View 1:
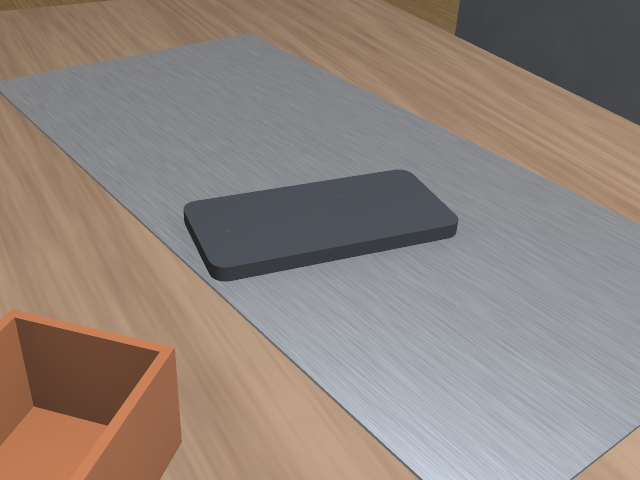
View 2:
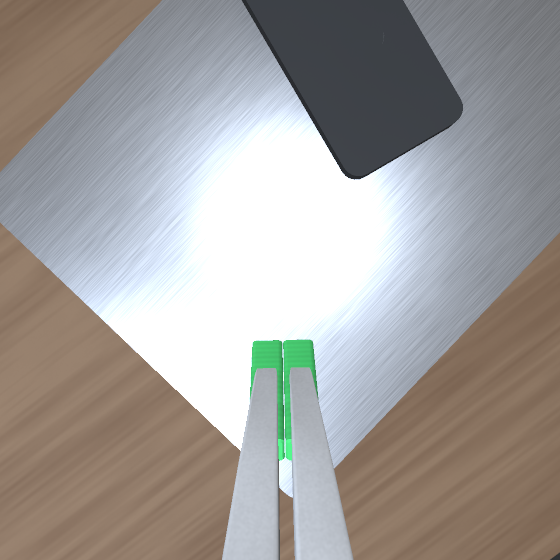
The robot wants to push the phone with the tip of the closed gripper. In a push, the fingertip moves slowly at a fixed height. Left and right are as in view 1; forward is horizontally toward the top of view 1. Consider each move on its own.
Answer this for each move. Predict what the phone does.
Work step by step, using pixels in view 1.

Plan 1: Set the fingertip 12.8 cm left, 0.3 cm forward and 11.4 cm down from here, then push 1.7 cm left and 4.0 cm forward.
Center of mass: (321, 219)
Path: (360, 269) to (328, 228)
Looking along the push, its line passes 0.1 cm right of the center of mass.
That leaves almost no lever to turn it.
Answer: It slides along with almost no turn.

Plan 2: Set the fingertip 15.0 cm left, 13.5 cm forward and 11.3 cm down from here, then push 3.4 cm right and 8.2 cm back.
Center of mass: (321, 219)
Path: (319, 154) to (376, 220)
Looking along the push, its line passes 3.1 cm left of the center of mass.
Pushing on the left turns it clockwise.
Answer: It slides, and turns clockwise by about 35° (seen from above).

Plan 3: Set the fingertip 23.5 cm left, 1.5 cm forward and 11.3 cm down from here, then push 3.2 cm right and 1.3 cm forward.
Center of mass: (321, 219)
Path: (161, 248) to (224, 237)
Looking along the push, its line passes 0.1 cm right of the center of mass.
That leaves almost no lever to turn it.
Answer: It slides along with almost no turn.

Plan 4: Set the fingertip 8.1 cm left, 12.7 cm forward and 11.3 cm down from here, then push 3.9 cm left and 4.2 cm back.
Center of mass: (321, 219)
Path: (421, 164) to (365, 193)
Looking along the push, its line passes 0.3 cm right of the center of mass.
That leaves almost no lever to turn it.
Answer: It slides along with almost no turn.
